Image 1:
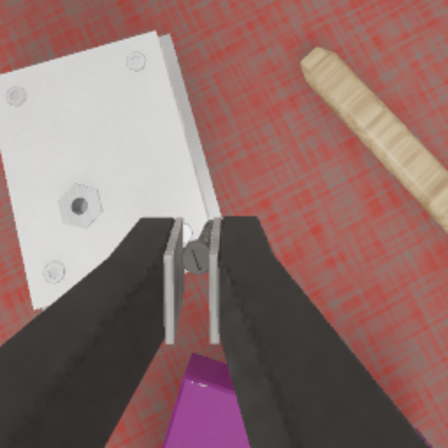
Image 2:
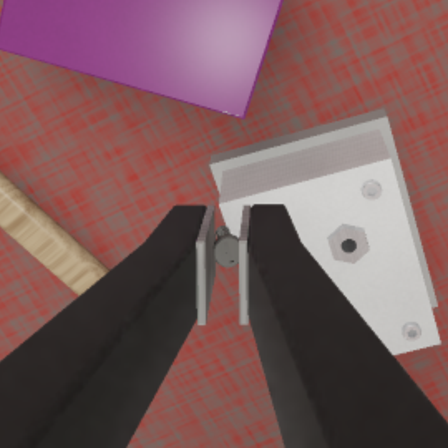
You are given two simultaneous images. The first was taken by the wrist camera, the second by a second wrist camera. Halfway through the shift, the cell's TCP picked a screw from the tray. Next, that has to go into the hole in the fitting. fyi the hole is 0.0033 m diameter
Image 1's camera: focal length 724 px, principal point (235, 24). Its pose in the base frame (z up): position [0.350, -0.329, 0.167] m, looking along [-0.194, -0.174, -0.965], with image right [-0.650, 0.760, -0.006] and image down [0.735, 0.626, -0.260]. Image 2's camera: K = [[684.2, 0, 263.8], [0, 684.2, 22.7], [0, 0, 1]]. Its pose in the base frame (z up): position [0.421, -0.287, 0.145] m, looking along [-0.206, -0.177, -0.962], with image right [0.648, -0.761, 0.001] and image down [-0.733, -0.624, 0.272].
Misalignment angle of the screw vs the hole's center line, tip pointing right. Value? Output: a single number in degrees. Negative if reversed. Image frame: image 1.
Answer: 7
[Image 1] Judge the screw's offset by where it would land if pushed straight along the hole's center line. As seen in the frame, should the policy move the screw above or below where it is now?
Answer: Above
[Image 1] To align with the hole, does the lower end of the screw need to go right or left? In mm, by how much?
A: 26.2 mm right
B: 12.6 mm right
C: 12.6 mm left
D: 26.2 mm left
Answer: D
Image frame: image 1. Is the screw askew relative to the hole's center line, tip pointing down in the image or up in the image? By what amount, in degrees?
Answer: Up, 20°
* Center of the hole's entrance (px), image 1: (79, 206)
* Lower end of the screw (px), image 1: (212, 226)
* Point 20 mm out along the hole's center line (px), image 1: (54, 204)
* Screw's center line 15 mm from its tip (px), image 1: (197, 257)
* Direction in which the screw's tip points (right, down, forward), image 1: [0.13, -0.08, 0.99]
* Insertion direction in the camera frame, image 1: [0.01, 0.26, 0.97]
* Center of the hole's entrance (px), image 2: (348, 246)
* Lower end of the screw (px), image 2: (222, 232)
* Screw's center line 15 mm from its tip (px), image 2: (228, 251)
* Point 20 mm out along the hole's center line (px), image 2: (362, 310)
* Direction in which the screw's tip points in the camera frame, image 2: [-0.13, 0.07, 0.99]
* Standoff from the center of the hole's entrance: 0.9 mm
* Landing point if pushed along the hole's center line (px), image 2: (223, 229)
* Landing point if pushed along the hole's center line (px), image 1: (212, 226)
